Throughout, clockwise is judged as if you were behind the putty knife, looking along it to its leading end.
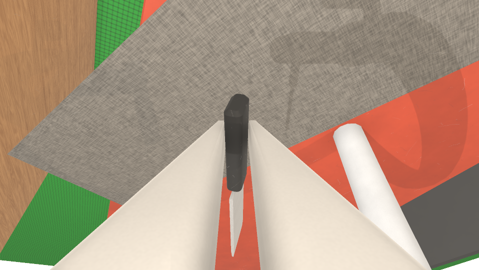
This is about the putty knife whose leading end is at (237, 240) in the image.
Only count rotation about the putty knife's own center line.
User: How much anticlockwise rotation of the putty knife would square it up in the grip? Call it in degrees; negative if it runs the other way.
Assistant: 15
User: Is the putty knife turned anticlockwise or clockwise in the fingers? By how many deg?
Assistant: 15 deg clockwise
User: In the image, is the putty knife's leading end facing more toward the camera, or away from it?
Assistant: Away
